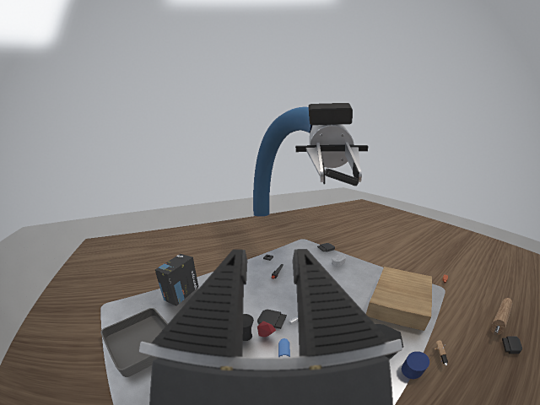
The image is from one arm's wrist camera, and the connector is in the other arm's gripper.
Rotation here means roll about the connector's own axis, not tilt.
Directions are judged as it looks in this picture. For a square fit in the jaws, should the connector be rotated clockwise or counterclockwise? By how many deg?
19 degrees counterclockwise

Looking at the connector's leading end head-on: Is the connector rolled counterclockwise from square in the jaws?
No
